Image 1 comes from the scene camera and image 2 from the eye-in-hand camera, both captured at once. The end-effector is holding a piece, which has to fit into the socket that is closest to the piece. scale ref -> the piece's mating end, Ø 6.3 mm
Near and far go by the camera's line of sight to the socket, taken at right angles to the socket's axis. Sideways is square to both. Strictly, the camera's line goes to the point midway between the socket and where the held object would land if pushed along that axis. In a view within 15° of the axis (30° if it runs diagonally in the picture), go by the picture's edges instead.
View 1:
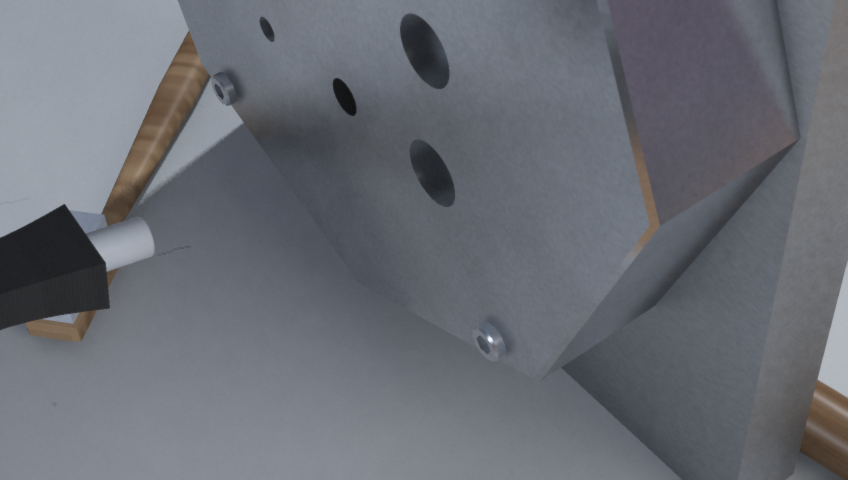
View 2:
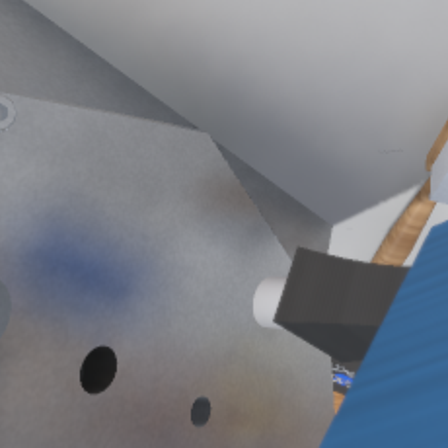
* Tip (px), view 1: [146, 236]
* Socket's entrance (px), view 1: [344, 97]
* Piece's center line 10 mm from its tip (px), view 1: [82, 257]
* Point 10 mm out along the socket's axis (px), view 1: [291, 124]
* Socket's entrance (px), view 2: [98, 369]
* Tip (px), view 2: [268, 301]
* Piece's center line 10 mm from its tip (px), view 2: [323, 305]
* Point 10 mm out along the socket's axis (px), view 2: [138, 363]
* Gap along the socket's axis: 38.2 mm
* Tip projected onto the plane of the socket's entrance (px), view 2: [100, 333]
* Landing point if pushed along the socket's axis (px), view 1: [355, 126]
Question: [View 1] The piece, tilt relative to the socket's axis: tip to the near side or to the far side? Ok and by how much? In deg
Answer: 4° to the far side
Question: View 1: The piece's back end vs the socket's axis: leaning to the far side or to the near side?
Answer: Near side
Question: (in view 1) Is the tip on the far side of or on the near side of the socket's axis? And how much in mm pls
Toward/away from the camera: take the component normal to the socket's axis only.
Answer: 1.5 mm to the far side
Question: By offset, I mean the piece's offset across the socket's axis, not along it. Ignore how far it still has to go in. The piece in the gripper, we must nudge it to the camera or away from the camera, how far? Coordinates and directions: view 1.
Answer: To the camera, 1.5 mm.
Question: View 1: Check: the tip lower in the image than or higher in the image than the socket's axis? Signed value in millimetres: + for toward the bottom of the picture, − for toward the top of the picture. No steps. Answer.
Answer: 4.9
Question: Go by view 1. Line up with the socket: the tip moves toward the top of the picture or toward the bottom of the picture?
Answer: Up
